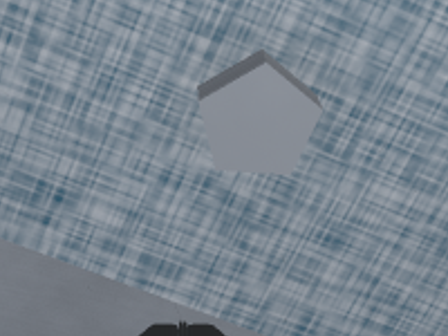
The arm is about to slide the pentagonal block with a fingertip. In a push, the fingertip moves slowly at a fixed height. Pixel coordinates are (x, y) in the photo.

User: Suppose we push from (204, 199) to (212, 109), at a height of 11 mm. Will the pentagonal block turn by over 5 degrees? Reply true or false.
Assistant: true

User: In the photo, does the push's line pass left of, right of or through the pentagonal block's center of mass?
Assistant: Left of it

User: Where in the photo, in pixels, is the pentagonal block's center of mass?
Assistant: (256, 116)
